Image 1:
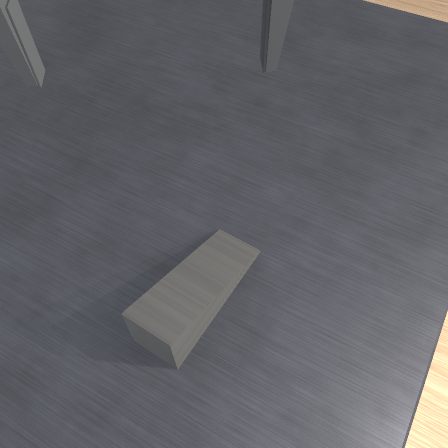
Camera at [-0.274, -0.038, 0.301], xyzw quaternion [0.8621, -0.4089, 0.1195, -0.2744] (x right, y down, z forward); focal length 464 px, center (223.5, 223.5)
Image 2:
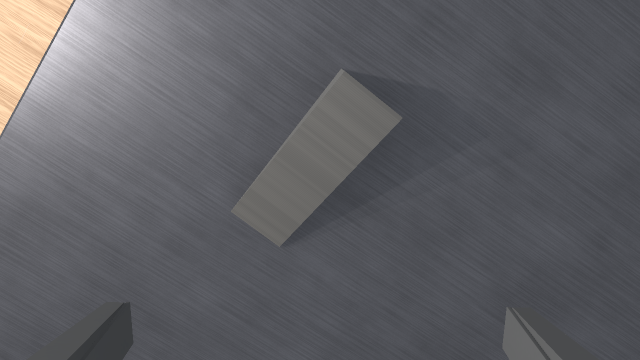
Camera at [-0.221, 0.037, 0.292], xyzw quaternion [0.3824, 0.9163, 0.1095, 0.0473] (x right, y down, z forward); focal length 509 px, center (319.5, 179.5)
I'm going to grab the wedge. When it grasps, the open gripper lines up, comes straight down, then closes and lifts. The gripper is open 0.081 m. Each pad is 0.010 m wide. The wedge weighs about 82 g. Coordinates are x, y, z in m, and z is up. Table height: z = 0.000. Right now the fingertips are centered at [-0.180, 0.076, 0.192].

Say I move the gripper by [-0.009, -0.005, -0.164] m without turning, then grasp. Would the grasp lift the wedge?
No.

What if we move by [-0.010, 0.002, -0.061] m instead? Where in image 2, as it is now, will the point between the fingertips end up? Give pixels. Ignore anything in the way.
[343, 215]

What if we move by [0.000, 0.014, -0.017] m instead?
[356, 323]

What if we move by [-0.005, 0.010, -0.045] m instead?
[354, 260]
